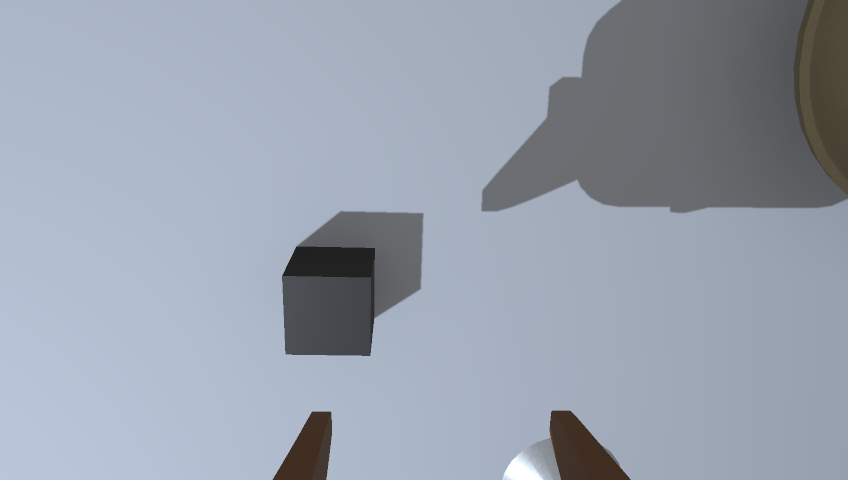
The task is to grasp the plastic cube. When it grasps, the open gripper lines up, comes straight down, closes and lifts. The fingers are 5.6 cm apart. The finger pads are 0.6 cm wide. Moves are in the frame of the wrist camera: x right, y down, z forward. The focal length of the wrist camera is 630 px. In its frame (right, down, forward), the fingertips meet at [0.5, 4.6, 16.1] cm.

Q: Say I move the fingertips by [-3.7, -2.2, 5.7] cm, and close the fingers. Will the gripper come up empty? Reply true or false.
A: false

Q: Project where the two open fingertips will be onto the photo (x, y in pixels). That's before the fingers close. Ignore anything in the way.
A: [249, 311] and [411, 311]

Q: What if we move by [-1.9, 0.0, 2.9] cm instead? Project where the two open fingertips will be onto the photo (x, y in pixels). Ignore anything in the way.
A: [283, 393] and [468, 392]

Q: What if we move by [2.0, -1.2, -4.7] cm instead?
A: [406, 428] and [713, 426]

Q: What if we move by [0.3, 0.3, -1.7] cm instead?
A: [335, 457] and [580, 455]

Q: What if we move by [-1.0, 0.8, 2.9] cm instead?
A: [313, 422] and [499, 421]

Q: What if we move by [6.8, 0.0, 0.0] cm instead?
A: [597, 421] and [813, 420]

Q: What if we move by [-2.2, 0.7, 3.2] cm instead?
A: [274, 413] and [456, 412]
